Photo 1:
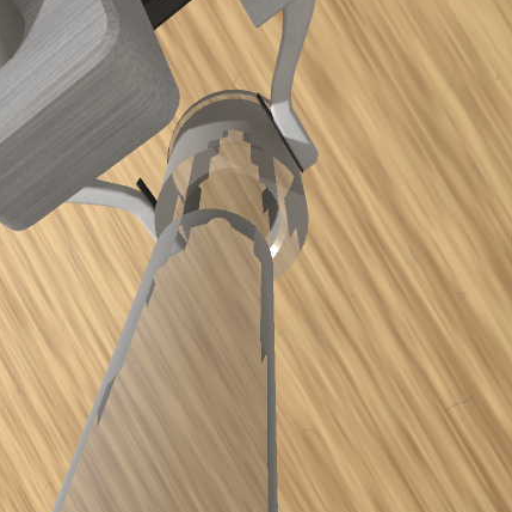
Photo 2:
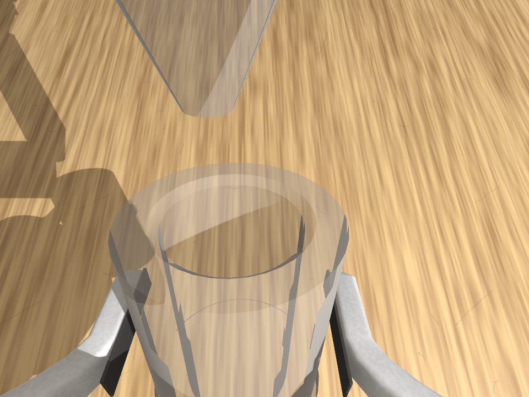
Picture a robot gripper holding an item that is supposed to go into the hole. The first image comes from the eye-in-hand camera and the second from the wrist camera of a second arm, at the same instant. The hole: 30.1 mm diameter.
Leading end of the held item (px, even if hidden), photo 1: x=218, y=230
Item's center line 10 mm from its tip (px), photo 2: x=200, y=24
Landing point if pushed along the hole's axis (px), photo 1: x=221, y=198

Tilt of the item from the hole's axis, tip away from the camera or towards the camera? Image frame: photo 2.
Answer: Away

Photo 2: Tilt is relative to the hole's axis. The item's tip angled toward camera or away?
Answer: away

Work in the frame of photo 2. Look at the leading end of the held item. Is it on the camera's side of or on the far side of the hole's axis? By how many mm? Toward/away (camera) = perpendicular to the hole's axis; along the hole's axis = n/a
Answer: Camera's side, 8.1 mm
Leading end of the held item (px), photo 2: x=207, y=107
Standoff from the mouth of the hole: 24.6 mm
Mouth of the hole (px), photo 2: x=232, y=214
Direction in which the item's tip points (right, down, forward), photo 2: [-0.03, 0.80, 0.60]
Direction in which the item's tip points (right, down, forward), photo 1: [0.07, -0.54, 0.84]
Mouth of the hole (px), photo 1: x=231, y=224
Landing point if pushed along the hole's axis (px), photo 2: x=217, y=242

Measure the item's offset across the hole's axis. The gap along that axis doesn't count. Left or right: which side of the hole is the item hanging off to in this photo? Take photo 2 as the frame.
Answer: left

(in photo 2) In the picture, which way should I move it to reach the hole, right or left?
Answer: right
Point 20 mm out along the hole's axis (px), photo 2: x=229, y=119
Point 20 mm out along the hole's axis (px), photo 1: x=230, y=251

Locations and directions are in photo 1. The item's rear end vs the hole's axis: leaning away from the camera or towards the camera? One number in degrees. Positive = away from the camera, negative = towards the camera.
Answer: -3
